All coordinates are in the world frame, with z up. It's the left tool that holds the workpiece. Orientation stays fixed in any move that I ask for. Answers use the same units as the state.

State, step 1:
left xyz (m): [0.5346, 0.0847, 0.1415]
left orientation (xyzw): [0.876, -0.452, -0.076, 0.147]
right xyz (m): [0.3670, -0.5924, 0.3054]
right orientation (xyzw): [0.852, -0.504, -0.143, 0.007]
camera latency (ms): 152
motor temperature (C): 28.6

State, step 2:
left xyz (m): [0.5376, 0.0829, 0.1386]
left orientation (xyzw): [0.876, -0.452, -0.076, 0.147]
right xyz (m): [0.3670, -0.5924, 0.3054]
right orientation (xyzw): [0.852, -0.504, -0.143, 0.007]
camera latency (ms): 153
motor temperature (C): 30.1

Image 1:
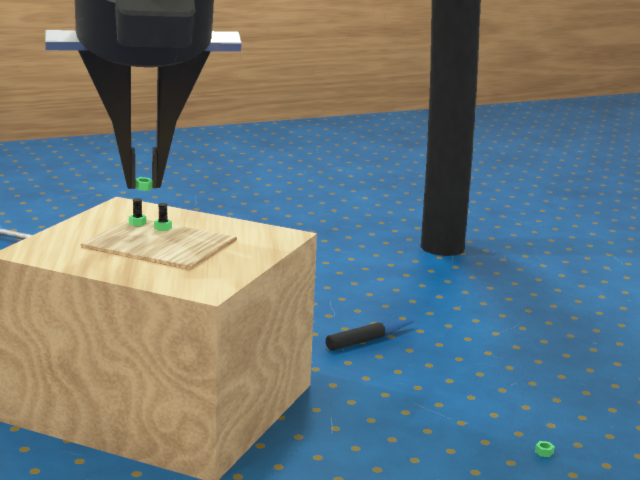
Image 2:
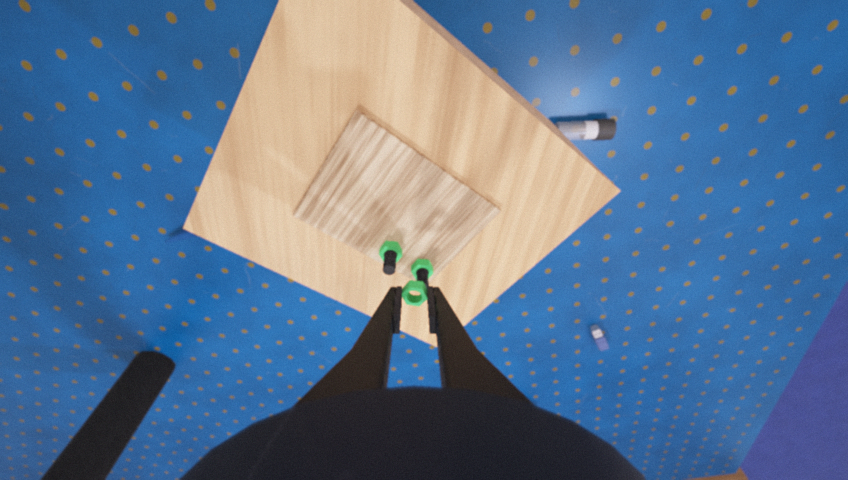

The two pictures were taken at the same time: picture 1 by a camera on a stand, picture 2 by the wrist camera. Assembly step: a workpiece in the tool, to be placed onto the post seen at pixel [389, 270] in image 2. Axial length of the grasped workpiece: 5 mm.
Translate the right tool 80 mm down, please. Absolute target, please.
[0.3670, -0.5924, 0.2254]
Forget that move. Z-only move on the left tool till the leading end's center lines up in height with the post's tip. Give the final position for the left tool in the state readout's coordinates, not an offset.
[0.5376, 0.0829, 0.1284]
